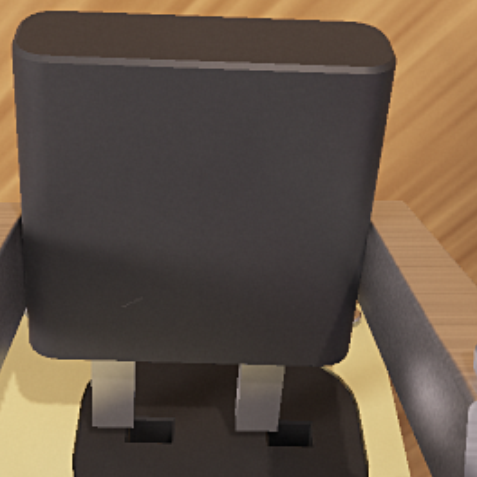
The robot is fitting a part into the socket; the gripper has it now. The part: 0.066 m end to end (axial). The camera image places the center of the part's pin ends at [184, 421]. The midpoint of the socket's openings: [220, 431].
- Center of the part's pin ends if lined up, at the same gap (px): [220, 417]

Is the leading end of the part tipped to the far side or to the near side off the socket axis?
Far side
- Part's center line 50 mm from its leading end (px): [199, 148]

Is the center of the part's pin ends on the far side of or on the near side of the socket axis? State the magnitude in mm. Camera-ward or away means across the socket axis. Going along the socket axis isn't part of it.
Near side, 1 mm

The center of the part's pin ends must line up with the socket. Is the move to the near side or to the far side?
Far side
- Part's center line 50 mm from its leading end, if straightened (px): [191, 142]

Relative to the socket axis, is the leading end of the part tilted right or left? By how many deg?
Left, 1.2°
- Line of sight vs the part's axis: 42.7°
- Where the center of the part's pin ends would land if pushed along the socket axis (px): [184, 435]
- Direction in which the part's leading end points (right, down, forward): [-0.04, 0.85, 0.52]
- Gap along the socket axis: 3 mm

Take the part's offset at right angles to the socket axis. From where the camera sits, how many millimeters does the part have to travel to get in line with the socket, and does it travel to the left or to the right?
6 mm, to the right

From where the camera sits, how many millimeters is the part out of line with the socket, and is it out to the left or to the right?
6 mm, to the left
